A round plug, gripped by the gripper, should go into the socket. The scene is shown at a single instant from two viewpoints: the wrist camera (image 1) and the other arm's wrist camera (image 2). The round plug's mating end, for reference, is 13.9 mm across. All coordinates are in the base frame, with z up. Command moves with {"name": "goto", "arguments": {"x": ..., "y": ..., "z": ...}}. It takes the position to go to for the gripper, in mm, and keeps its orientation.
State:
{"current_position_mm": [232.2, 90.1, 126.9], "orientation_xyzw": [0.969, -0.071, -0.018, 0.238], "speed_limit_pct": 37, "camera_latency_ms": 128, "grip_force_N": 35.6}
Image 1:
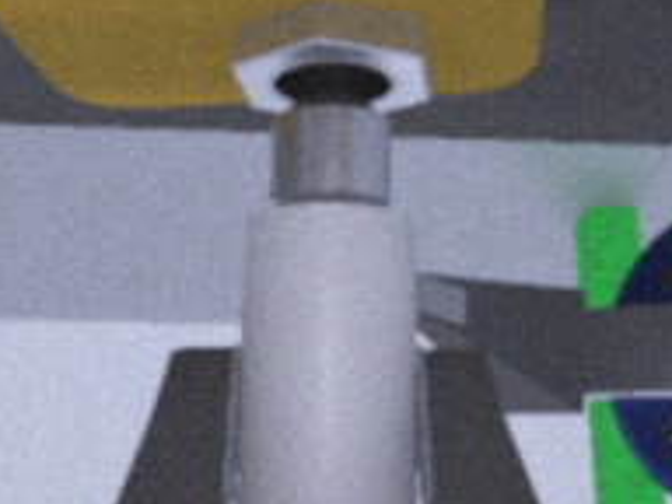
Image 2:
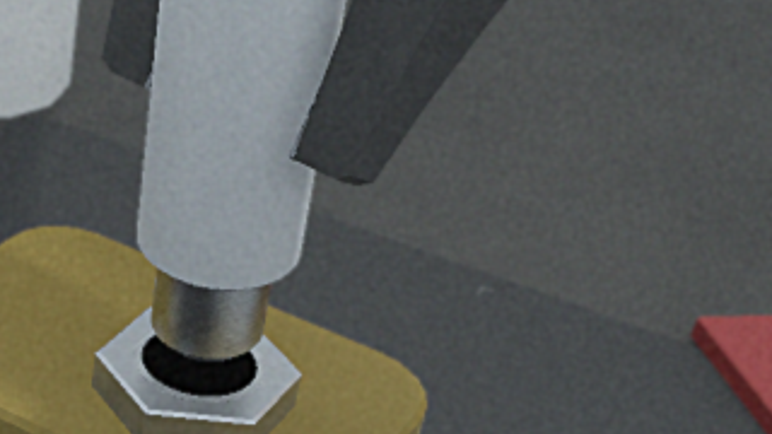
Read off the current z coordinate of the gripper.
126.9 mm
